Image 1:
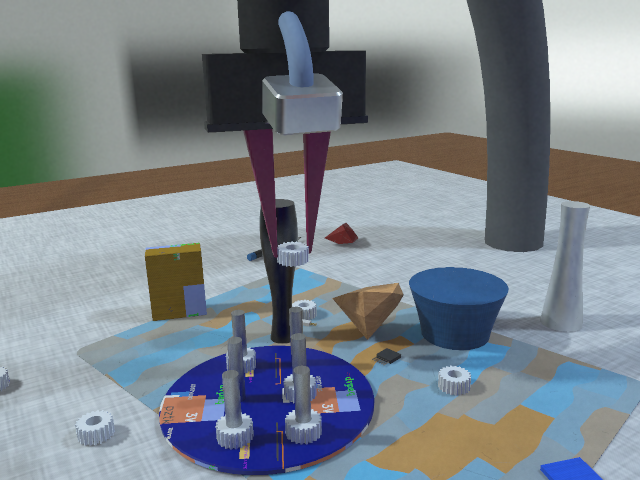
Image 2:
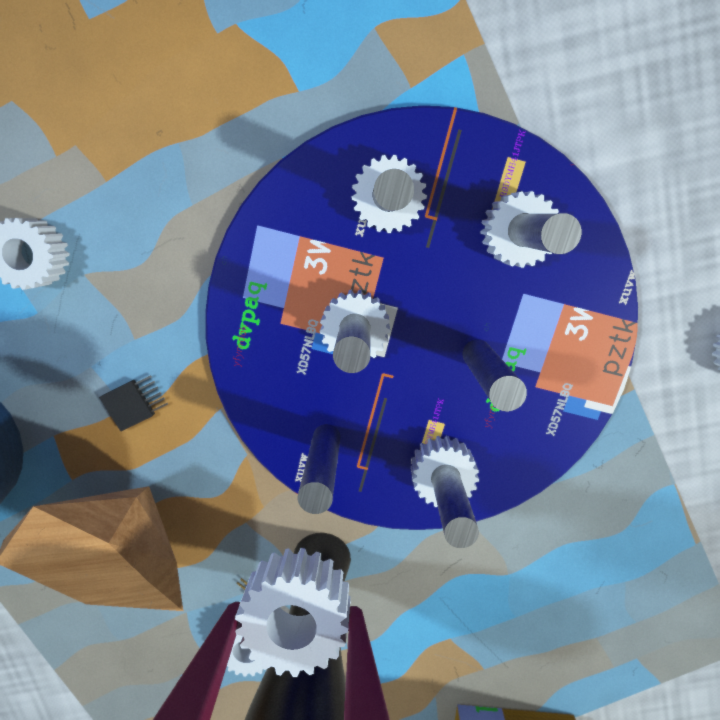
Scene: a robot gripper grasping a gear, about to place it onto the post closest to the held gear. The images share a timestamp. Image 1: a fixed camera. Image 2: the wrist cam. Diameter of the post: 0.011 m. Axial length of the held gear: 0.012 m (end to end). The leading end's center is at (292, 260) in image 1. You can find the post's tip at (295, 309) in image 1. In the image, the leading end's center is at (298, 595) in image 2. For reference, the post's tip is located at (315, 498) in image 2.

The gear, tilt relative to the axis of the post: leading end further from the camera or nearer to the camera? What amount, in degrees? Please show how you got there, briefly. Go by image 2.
If it were straight, the gear would be seen about 37° from end-on
It's seen about 35° from end-on
Its rear end leans 37 - 35 = 2° nearer to the camera, so its leading end points further from the camera
So: further, 2°
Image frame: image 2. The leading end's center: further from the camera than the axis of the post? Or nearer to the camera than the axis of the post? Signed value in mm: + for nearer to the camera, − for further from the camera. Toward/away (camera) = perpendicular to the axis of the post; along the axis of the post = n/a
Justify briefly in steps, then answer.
Image 2: leading end at (298, 595), post at (315, 498)
Image 1: leading end at (292, 260), post at (295, 309)
Let g be the gap along the axis, d the offset away from image 2's camera, and s the offset to the right in image 2
s ≈ 0.5 mm
In image 2 it looks 23.3 mm out along the axis: 0.48 g + 0.88 d = 23.3
In image 1 it looks 39.5 mm out along the axis: 0.9 g + 0.42 d - 0.04 s = 39.5
Solving: g = 42.3 mm, d = 3.4 mm
So: -3.4
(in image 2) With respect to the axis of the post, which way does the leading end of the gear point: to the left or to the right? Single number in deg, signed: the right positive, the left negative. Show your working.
Leading end at (298, 595)
10 mm back along its center line: (292, 622)
If it were straight, that would be at (293, 624)
The difference has a component of 0.9 px to the left
At about 4.42 px/mm, that's 0.9 / 4.42 = 0.2 mm
Its rear end leans asin(0.2 / 10) = 1° that way, so its leading end points to the right
So: 1
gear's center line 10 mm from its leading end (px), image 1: (292, 249)
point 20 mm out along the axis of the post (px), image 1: (294, 287)
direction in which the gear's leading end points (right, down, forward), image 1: [-0.01, 0.93, 0.35]
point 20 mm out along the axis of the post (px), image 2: (308, 533)
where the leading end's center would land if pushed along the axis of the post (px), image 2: (314, 508)
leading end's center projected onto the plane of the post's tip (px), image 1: (294, 307)
